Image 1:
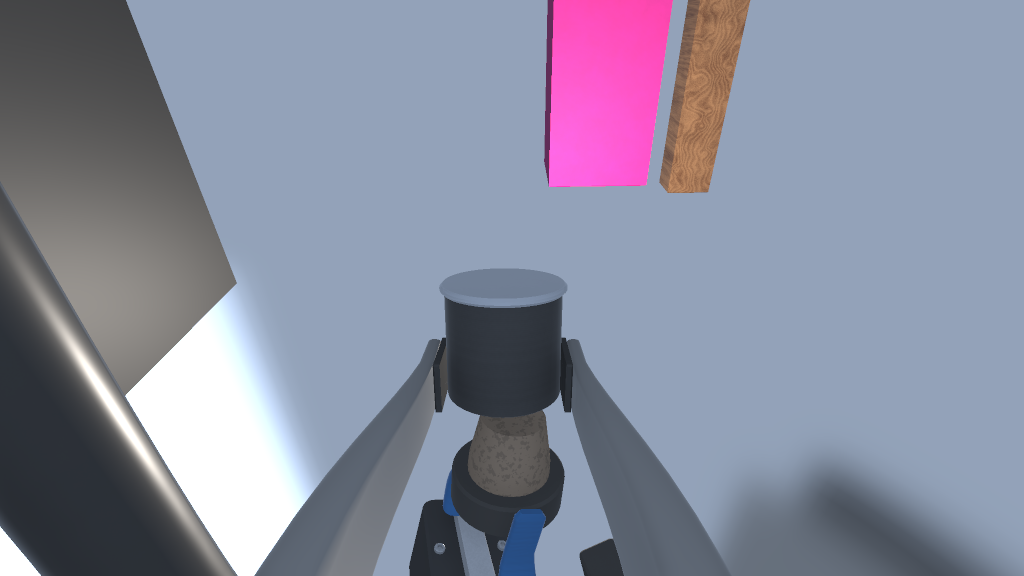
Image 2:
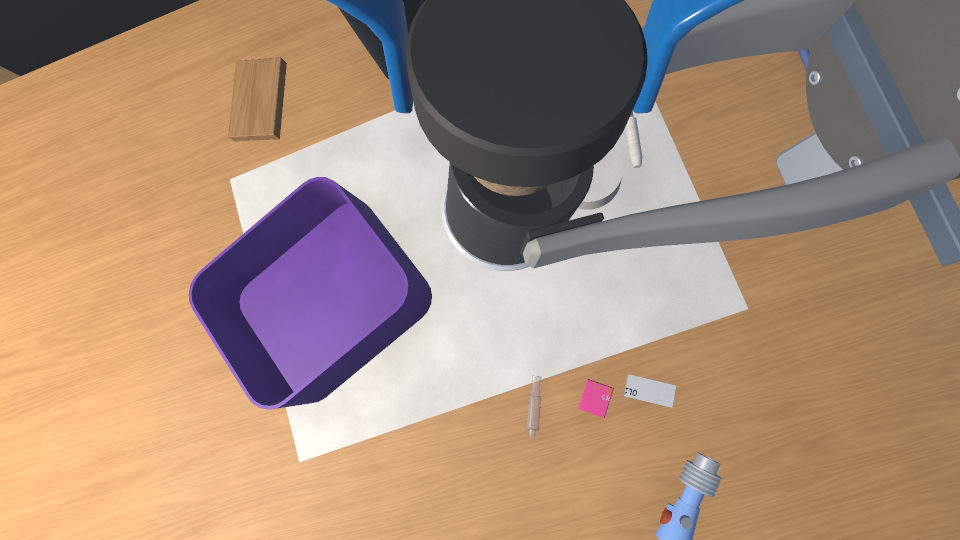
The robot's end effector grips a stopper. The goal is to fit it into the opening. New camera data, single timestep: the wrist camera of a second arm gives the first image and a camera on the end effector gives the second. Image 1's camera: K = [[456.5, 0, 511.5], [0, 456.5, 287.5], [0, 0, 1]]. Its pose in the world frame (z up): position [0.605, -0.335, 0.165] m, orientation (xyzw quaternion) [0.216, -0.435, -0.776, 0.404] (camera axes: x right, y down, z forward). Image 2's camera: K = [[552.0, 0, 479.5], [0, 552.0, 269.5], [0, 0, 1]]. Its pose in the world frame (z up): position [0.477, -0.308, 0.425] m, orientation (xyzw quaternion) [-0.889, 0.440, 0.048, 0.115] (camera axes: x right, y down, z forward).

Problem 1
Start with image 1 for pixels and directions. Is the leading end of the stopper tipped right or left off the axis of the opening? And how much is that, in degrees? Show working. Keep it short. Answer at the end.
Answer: Leading end at [513, 415]
30 mm back along its center line: [507, 479]
If it were straight, that would be at [513, 483]
The difference has a component of 5.9 px left
At about 2.52 px/mm, that's 5.9 / 2.52 = 2.3 mm
Its back end leans asin(2.3 / 30) = 4° that way, so its leading end points right
Final answer: 4° right
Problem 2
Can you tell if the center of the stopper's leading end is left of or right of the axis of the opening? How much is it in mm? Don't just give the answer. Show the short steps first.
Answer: Leading end at [513, 415], opening at [504, 388]
Gap along the axis ≈ 14.1 mm
Pushed straight in, it lands at [513, 381]
Its miss has a component of 9.4 px right
Scale that way ≈ 2.75 px/mm
Offset = 9.4 / 2.75 = 3.4 mm
Final answer: 3.4 mm right
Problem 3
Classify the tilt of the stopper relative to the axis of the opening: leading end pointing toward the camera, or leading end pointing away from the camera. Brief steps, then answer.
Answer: Leading end at [513, 415]
30 mm back along its center line: [507, 479]
If it were straight, that would be at [513, 483]
The difference has a component of 3.7 px away from the camera
At about 1.69 px/mm, that's 3.7 / 1.69 = 2.2 mm
Its back end leans asin(2.2 / 30) = 4° that way, so its leading end points toward the camera
Final answer: toward
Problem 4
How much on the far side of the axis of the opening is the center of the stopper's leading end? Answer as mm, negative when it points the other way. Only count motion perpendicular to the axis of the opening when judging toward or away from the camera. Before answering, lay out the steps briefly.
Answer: Image 1: leading end at [513, 415], opening at [504, 388]
Image 2: leading end at [514, 150], opening at [523, 159]
Let g be the gap along the axis, d the offset away from image 1's camera, and s the offset to the right in image 1
s ≈ 3.4 mm
In image 1 it looks 10.0 mm out along the axis: 0.89 g - 0.46 d + 0.01 s = 10.0
In image 2 it looks -2.6 mm across the axis (right is positive): -0.82 d + 0.57 s = -2.6
Solving: g = 14.1 mm, d = 5.5 mm
Final answer: +5.5
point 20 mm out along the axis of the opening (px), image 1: [504, 437]
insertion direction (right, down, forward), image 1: [0.00, -0.97, -0.26]
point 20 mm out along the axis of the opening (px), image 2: [536, 121]
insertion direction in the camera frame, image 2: [-0.09, 0.26, 0.96]
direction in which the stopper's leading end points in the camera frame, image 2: [0.00, 0.31, 0.95]
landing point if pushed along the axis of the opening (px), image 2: [506, 174]
